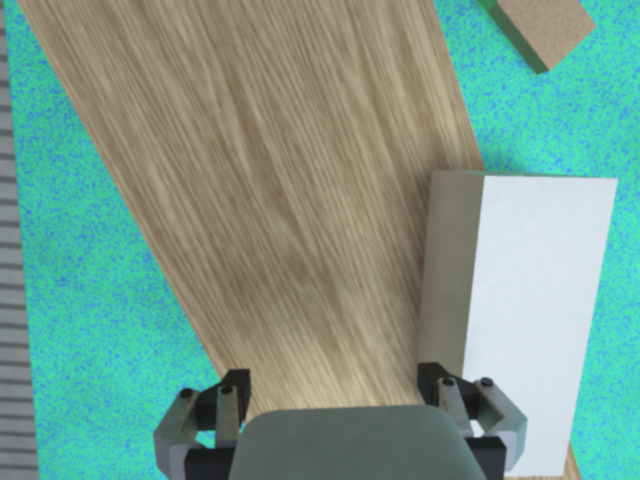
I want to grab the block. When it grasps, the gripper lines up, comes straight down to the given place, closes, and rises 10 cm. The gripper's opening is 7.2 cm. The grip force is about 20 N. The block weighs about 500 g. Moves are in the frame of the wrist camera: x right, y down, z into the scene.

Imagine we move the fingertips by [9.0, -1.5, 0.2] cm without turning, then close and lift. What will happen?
The fingers miss it, and close on air.
